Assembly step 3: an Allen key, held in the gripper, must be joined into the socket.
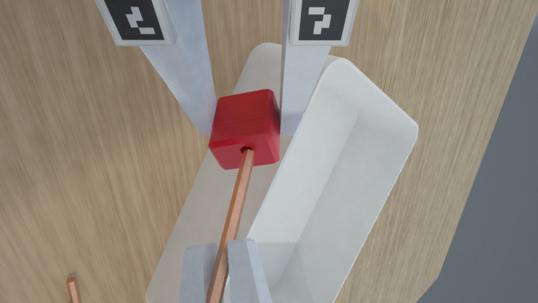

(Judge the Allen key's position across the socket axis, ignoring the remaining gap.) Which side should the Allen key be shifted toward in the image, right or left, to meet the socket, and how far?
Left, 1.7 mm
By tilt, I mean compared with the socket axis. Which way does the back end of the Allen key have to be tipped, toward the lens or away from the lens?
Toward the lens
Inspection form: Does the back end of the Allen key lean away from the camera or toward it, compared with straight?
The back end leans 7° away from the camera.
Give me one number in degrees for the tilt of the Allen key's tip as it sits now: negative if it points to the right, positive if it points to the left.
-7°
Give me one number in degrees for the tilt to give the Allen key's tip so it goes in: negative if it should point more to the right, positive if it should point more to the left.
+7°
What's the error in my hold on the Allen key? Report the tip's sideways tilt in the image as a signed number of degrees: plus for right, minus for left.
7°
